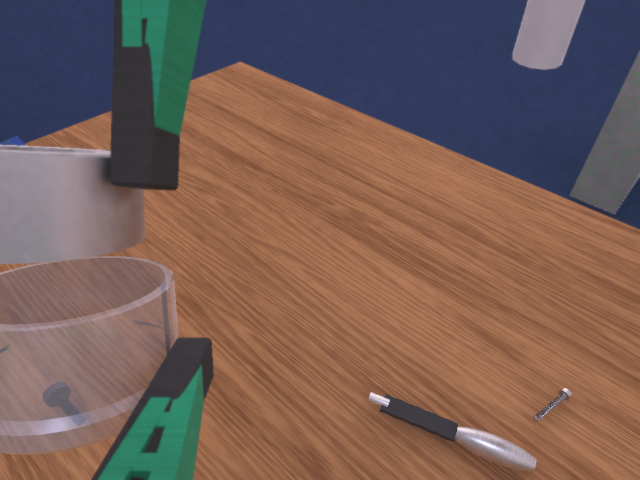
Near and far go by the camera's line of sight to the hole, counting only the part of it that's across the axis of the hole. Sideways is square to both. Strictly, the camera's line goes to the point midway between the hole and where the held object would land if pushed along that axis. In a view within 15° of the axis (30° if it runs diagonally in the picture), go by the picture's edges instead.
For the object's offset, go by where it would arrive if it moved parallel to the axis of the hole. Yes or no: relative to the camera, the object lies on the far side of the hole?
No

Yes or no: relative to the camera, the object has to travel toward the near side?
No

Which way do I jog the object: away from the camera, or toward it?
away

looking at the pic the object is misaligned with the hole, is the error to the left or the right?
to the left

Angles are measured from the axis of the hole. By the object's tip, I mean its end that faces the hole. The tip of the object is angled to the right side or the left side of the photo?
It is angled to the left side.
